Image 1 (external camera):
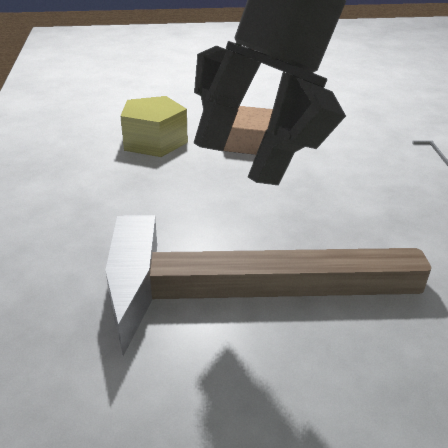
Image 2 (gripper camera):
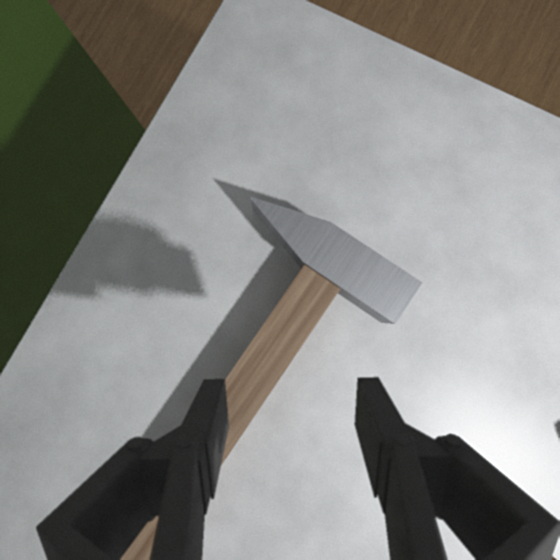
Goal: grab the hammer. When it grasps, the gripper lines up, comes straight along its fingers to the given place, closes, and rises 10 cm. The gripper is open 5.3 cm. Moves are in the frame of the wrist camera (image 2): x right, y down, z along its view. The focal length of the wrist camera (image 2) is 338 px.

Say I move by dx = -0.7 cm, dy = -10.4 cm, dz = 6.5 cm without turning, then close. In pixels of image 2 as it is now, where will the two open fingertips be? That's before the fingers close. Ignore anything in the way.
(232, 192) and (320, 190)

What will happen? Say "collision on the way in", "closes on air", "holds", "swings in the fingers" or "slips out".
closes on air

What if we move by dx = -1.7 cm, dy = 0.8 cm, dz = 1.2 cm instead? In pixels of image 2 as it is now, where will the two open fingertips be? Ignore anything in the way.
(194, 410) and (312, 409)

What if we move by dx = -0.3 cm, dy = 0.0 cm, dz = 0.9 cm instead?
(223, 395) and (343, 394)

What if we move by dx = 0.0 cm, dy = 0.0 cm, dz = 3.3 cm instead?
(237, 379) and (340, 378)

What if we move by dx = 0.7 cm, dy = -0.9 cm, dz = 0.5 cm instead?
(245, 376) and (369, 375)
